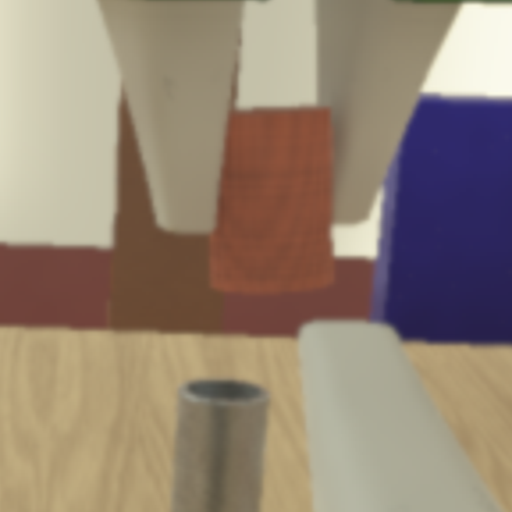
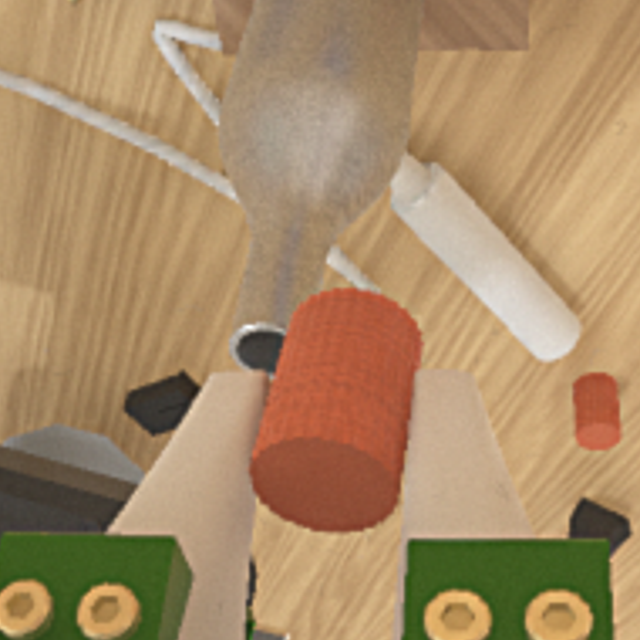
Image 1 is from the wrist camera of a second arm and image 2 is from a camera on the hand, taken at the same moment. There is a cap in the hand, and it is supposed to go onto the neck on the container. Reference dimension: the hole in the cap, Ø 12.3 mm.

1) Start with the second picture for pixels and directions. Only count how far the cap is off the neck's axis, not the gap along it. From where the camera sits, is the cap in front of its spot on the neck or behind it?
in front

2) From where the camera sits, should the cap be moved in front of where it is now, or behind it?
behind

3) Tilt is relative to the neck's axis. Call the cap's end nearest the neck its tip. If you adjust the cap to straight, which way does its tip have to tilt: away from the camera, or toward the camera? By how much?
Toward the camera, 4 degrees

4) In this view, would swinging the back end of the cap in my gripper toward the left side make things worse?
Yes

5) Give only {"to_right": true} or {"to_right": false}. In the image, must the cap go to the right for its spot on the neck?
{"to_right": false}

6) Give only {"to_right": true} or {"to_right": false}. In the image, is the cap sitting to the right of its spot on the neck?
{"to_right": true}

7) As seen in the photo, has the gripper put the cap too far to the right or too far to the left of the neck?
It has put it too far to the right.
